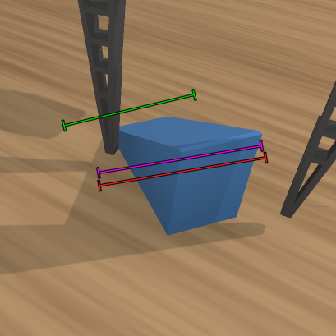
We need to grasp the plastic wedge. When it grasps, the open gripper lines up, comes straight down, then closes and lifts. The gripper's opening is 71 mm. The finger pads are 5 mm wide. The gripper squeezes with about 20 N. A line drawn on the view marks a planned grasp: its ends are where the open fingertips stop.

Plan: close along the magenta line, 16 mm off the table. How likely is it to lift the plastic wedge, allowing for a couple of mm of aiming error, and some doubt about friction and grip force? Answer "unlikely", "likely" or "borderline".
likely
